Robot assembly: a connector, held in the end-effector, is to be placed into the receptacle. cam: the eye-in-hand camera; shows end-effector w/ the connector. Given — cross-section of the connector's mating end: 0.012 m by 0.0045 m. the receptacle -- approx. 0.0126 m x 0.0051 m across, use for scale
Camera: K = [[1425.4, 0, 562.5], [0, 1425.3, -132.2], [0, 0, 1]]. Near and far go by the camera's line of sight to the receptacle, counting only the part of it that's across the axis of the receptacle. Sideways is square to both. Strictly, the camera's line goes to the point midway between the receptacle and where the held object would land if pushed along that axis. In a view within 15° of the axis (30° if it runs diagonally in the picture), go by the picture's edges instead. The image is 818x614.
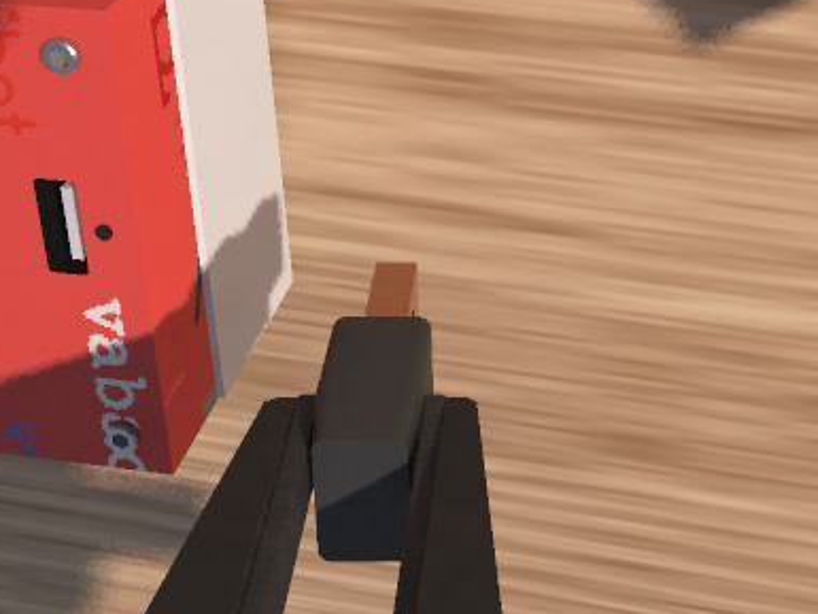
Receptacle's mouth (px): (61,227)
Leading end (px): (398,308)
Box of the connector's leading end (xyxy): [375, 260, 420, 355]
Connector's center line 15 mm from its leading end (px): (381,397)
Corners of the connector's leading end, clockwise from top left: (375,260), (417,260), (420,355), (379,355)
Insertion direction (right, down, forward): [0.18, -0.35, 0.92]
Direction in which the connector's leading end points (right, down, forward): [0.00, -0.29, 0.96]
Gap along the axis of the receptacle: 0.0009 m
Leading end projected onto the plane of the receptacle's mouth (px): (400,303)

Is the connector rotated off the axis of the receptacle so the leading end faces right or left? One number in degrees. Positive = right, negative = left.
-7

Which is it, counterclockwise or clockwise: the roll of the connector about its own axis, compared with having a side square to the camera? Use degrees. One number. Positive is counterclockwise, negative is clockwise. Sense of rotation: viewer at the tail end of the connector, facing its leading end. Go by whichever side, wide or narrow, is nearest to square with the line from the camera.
+11

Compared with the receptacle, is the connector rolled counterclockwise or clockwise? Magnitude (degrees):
Clockwise, 1°

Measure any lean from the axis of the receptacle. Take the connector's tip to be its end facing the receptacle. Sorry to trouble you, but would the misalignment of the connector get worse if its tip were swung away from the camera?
Yes

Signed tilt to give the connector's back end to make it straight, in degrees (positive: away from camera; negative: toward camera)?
+9°
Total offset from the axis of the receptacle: 0.0400 m
